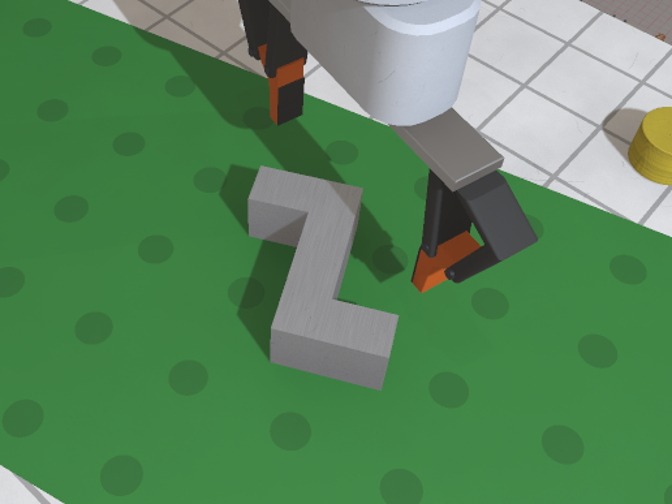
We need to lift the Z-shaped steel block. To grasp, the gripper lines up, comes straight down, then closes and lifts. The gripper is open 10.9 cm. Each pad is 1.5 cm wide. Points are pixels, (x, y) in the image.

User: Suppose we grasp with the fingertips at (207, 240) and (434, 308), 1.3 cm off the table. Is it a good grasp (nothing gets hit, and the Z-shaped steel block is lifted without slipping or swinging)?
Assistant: Yes
